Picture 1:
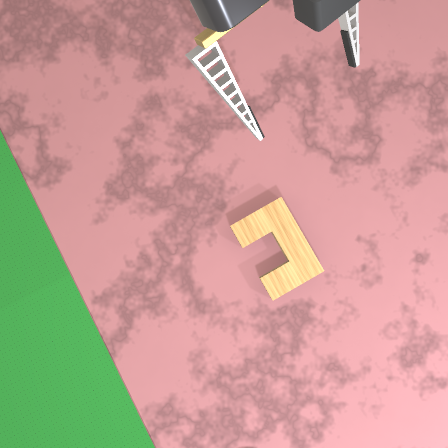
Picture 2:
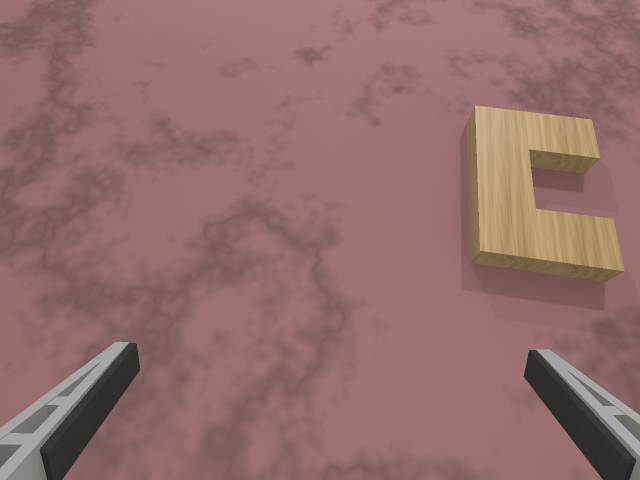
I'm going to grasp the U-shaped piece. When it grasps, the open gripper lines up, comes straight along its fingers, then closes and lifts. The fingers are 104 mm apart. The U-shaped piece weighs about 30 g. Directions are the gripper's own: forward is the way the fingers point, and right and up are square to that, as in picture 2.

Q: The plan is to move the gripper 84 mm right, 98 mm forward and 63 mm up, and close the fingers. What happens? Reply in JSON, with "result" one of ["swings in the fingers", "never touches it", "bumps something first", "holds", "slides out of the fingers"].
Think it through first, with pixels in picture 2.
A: Open fingertips: (401, 116) and (627, 120)
Their height above the table: 31 mm
Way in: clear.
Between the pads: nothing. They close 21 mm short of it.
Answer: {"result": "never touches it"}

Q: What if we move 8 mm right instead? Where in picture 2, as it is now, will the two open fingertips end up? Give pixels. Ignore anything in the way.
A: (168, 356) and (554, 363)

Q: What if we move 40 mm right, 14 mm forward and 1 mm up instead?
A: (292, 327) and (635, 333)
